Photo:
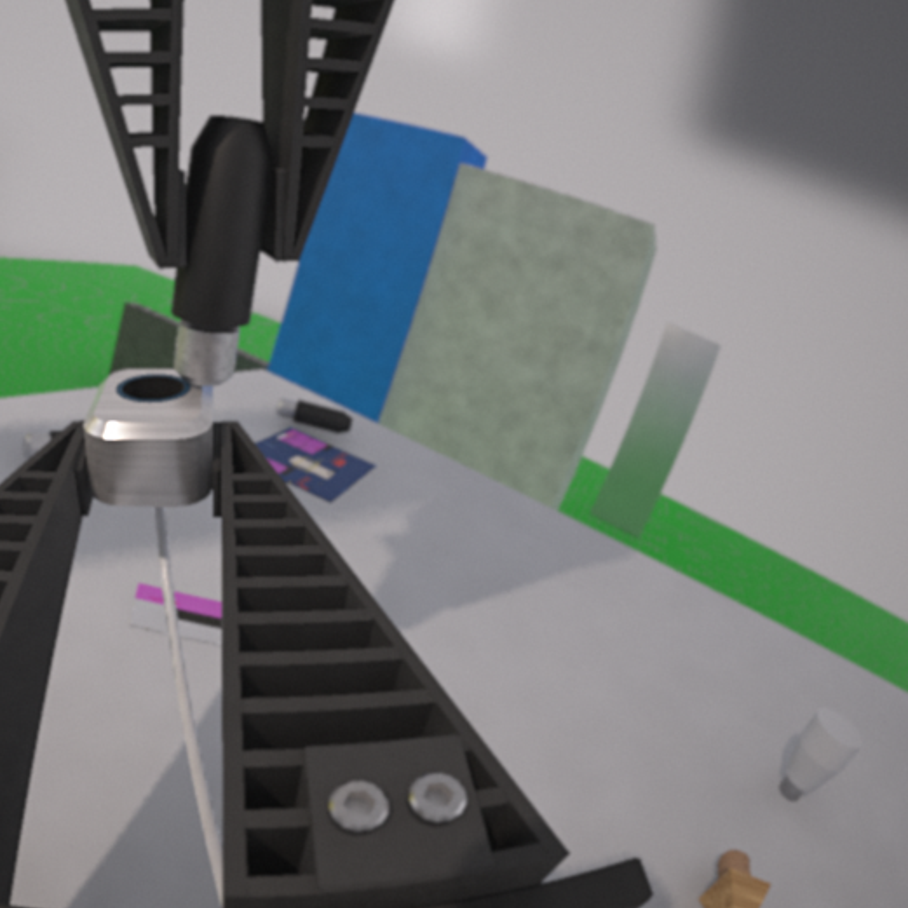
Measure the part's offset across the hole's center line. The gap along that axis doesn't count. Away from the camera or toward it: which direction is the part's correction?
Toward the camera.
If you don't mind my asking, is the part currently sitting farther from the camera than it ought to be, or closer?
farther
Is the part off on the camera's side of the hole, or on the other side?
the other side
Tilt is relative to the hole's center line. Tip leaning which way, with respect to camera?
Toward the camera.
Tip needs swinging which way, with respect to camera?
Away from the camera.
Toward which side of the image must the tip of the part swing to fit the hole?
Right
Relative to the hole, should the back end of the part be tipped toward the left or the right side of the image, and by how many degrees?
Toward the left side, 8 degrees
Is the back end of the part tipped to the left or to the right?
right
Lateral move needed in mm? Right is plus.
-10.7 mm
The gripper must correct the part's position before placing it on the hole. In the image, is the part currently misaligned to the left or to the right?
To the right
